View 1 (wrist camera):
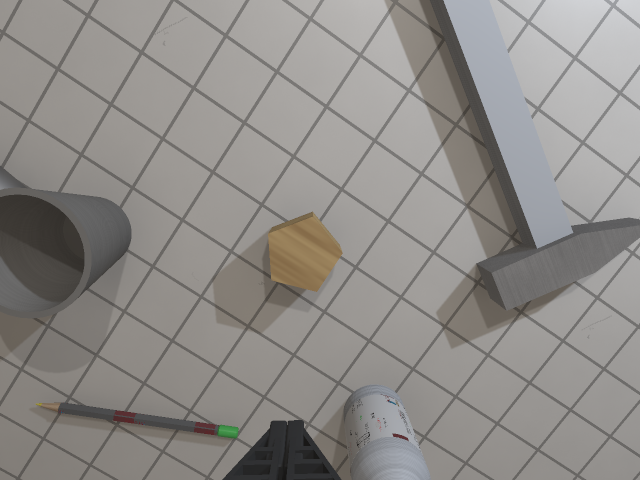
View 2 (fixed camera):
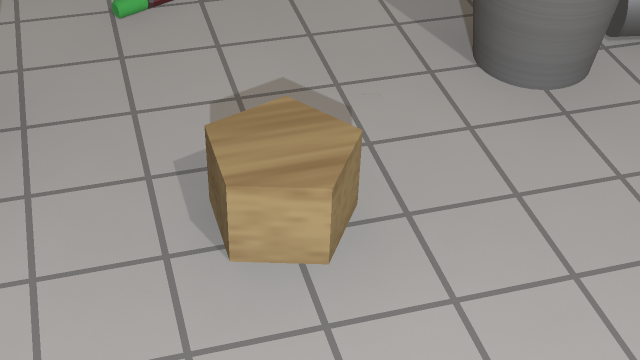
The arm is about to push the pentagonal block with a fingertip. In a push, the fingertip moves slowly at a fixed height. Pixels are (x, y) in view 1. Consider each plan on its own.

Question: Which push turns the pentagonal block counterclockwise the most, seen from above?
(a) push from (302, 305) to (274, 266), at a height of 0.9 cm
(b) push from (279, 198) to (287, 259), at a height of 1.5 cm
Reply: (b)
